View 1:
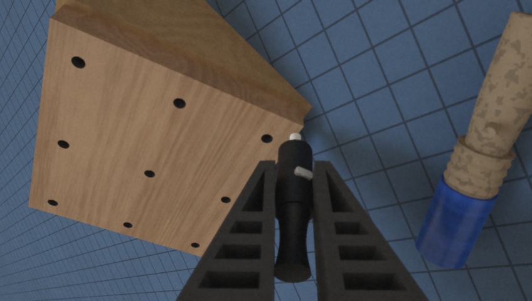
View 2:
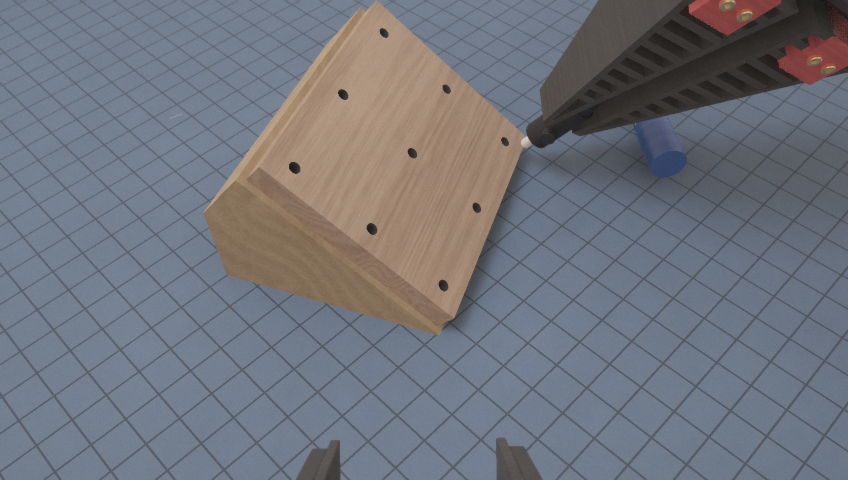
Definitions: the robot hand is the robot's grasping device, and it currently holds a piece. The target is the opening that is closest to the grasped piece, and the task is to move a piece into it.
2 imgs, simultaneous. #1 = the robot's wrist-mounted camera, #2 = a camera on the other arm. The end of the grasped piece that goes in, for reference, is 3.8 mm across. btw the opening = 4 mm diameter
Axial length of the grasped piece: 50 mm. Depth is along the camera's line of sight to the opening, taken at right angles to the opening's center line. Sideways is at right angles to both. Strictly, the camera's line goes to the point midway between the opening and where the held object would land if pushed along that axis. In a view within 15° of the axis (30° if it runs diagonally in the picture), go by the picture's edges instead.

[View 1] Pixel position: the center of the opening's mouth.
[266, 138]
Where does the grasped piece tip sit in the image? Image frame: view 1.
[295, 136]
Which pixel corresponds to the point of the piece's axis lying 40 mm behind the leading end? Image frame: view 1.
[292, 238]
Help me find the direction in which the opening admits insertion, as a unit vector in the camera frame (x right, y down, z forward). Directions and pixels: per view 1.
[0.03, -0.68, 0.73]
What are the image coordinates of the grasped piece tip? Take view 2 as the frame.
[524, 144]
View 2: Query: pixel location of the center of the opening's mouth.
[505, 141]
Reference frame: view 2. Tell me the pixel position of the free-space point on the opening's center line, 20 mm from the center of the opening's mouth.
[541, 117]
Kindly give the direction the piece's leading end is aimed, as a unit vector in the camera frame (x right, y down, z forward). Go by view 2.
[-0.55, 0.34, 0.76]
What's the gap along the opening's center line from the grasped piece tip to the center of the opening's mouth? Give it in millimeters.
1 mm
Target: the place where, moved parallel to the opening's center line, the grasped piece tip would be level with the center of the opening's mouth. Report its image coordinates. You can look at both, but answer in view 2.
[523, 144]
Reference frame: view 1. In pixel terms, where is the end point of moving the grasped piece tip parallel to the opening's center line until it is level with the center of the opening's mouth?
[295, 135]
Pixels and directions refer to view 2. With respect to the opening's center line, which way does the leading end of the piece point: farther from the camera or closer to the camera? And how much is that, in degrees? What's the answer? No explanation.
farther, 1.5°
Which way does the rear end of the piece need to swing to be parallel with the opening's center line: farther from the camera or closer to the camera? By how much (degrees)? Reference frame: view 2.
farther, 1.5°
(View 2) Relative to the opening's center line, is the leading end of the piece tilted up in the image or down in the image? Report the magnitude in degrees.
down, 1.0°
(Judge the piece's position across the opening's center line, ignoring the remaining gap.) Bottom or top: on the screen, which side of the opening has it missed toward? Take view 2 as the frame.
bottom
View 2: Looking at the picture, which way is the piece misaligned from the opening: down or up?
Down
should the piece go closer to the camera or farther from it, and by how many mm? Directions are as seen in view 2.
closer to the camera, 8 mm
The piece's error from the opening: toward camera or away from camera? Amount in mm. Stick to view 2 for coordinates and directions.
Away from camera, 8 mm.
